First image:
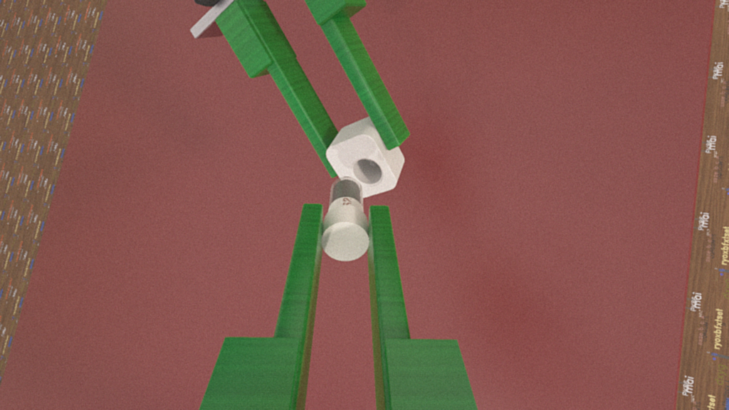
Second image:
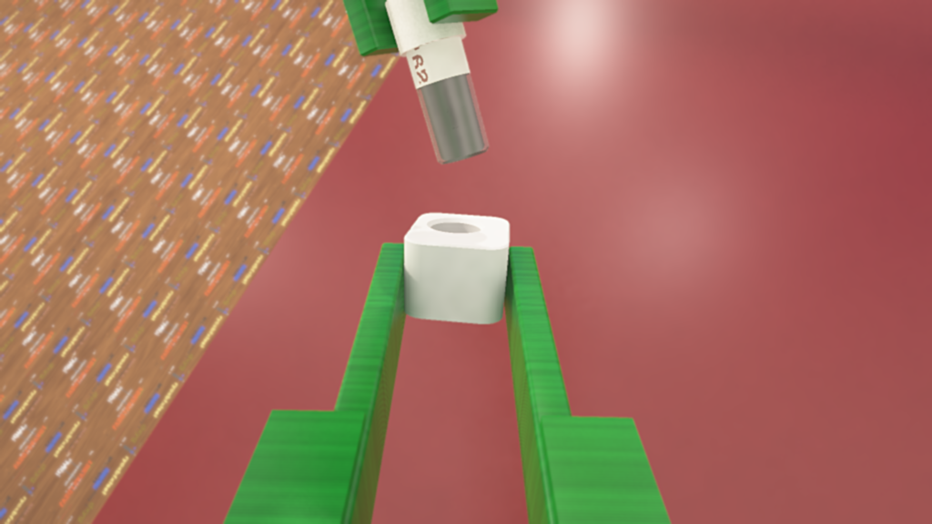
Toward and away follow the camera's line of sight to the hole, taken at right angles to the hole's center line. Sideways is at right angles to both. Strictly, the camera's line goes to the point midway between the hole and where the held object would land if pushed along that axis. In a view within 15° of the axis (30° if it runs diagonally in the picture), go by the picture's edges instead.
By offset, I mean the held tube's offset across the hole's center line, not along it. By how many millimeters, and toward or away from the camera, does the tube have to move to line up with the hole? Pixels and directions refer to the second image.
5.6 mm away from the camera.
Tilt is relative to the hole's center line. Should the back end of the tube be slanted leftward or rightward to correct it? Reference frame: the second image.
It should be slanted rightward.
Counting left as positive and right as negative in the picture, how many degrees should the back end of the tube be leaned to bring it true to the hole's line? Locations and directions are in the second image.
-19°
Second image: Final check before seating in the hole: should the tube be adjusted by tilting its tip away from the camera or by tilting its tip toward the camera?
It should be adjusted by tilting its tip 2° away from the camera.
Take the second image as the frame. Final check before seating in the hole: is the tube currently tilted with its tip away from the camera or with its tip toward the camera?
It is tilted with its tip 2° toward the camera.
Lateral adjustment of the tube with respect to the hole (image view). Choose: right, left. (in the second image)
Left
